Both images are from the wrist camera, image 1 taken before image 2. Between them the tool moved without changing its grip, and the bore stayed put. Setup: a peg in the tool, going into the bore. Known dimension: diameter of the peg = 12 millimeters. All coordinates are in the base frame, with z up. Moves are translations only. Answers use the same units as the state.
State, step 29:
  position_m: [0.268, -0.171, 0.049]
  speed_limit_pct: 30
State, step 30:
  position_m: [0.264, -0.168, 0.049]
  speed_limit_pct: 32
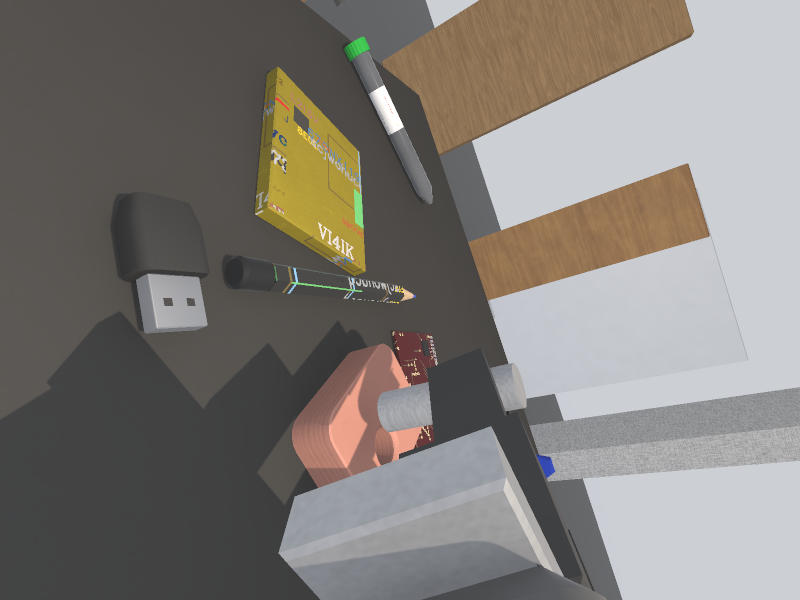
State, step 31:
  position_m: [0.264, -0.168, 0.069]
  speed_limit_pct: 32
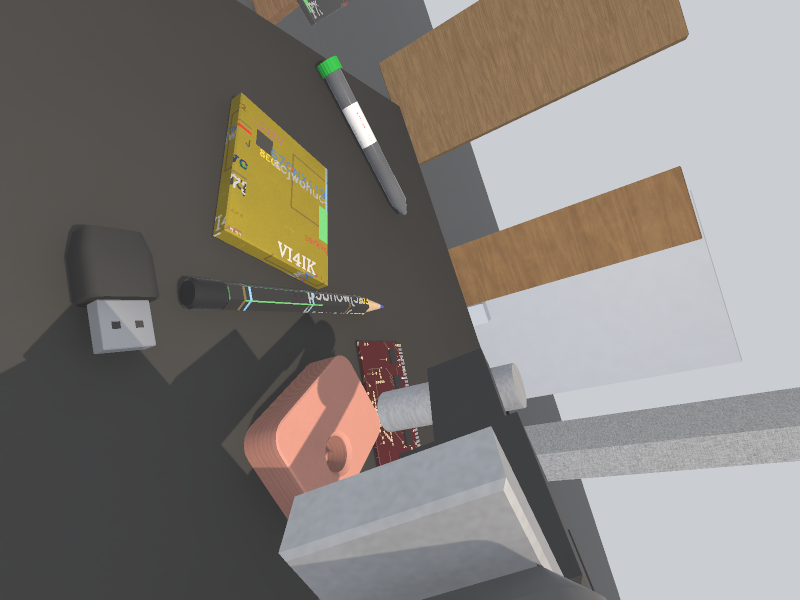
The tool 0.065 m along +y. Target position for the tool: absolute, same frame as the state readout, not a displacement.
[0.264, -0.103, 0.069]
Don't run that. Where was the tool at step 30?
[0.264, -0.168, 0.049]
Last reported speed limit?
32%
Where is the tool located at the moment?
[0.264, -0.168, 0.069]
